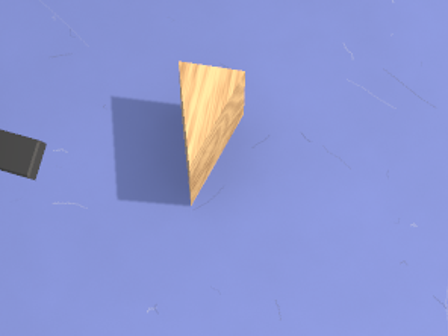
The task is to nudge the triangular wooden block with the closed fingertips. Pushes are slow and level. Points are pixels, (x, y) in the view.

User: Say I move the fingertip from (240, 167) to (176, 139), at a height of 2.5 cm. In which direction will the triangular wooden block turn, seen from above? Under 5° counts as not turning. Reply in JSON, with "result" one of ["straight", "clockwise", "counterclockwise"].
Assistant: {"result": "clockwise"}
